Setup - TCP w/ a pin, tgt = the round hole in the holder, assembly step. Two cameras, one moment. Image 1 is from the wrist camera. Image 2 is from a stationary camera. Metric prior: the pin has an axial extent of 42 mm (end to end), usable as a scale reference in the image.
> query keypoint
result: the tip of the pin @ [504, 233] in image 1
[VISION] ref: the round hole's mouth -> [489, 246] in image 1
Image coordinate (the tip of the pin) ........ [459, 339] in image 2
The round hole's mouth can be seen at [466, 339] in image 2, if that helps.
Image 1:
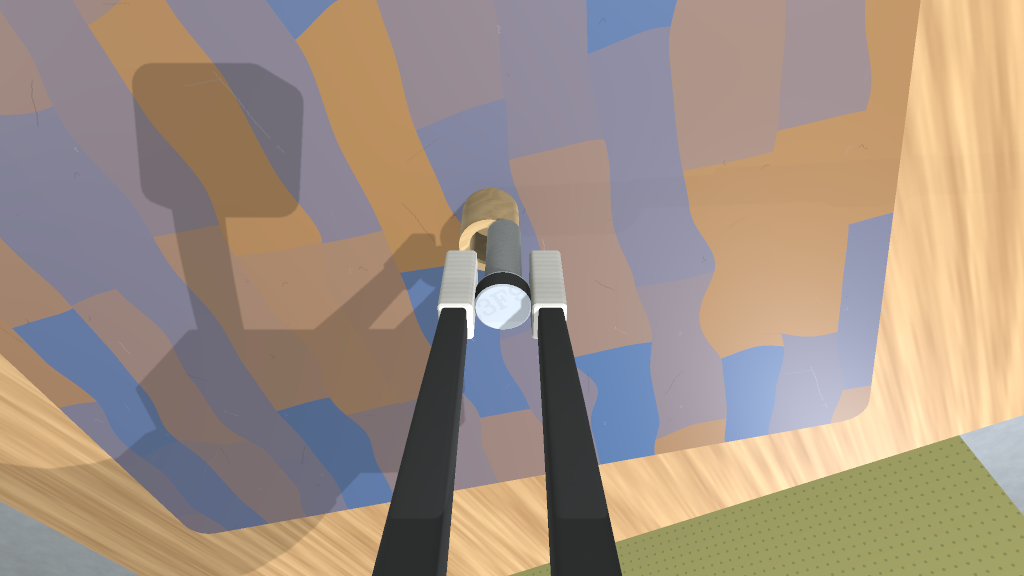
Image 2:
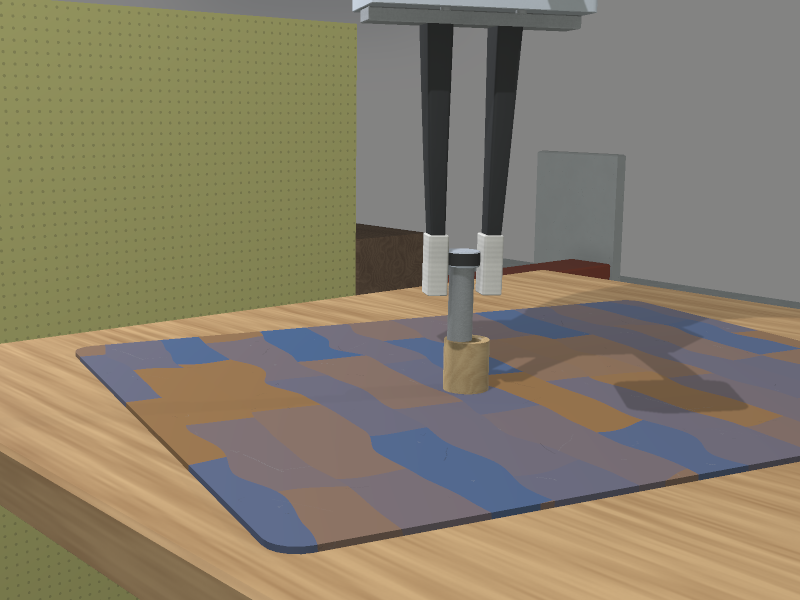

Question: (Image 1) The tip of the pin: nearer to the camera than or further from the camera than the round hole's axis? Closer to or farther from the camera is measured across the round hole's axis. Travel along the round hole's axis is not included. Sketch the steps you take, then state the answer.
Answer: Image 1: tip at [504, 233], round hole at [489, 246]
Image 2: tip at [459, 339], round hole at [466, 339]
Let g be the gap along the axis, d the offset away from image 1's camera, and s the offset to the right in image 1
s ≈ 5.1 mm
In image 1 it looks -4.5 mm out along the axis: 0.53 g + 0.85 d - 0.02 s = -4.5
In image 2 it looks -0.2 mm out along the axis: 0.98 g + 0.2 d - 0.05 s = -0.2
Solving: g = 1.3 mm, d = -6.0 mm
Answer: Nearer
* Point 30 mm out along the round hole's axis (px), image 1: [487, 296]
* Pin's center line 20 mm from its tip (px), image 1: [503, 265]
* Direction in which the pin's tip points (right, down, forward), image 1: [0.00, -0.59, 0.81]
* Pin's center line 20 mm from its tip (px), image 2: [460, 297]
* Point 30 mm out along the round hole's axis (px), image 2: [468, 277]
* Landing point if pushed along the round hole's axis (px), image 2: [459, 341]
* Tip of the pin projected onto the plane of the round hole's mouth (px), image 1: [504, 231]
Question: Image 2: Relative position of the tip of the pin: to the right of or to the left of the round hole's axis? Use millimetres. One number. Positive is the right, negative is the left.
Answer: -3.5
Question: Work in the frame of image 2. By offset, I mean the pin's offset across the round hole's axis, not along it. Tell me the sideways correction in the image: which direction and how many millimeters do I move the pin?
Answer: Right, 3.5 mm
